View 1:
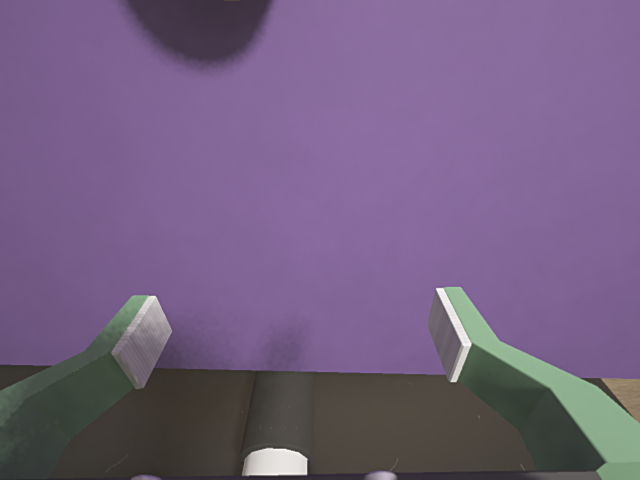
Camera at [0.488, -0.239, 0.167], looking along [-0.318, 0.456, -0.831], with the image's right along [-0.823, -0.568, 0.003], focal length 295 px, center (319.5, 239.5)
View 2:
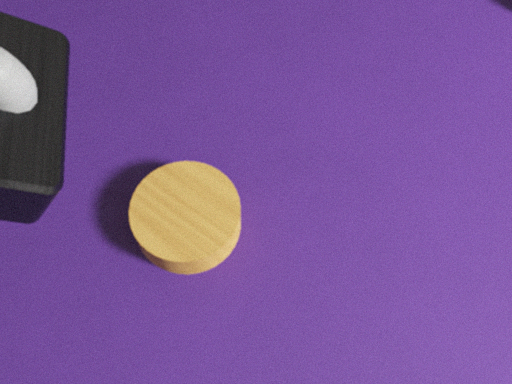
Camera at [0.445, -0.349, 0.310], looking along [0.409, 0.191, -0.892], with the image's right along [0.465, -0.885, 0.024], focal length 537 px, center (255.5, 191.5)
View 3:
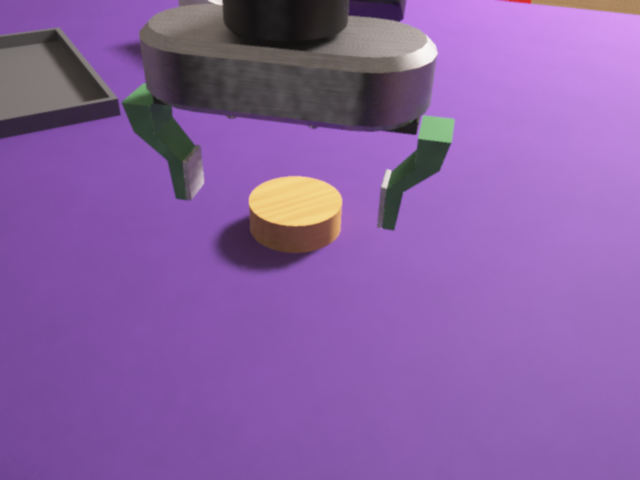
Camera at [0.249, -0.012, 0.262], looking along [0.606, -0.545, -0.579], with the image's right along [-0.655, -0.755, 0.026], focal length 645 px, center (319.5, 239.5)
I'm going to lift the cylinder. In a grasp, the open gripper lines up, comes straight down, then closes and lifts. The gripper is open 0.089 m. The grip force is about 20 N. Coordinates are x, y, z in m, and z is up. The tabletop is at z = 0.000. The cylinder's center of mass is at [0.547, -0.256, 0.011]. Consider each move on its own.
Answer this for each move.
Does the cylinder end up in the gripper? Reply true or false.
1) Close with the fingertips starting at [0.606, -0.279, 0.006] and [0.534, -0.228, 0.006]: false
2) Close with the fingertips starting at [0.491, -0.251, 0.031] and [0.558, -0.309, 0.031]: false
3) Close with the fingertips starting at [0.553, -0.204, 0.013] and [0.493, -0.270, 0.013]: false
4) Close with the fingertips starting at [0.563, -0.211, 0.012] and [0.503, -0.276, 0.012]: true
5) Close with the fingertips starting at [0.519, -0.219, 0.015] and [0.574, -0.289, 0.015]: true
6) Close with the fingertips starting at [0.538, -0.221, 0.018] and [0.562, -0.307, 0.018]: true
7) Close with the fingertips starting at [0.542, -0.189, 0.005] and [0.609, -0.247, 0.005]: false
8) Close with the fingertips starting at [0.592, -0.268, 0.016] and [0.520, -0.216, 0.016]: true
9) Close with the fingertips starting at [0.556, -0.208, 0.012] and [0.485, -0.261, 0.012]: false
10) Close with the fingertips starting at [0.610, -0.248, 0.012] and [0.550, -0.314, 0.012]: false
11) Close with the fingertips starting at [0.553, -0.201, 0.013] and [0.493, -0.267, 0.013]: false
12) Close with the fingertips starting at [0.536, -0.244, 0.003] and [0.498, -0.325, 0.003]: false
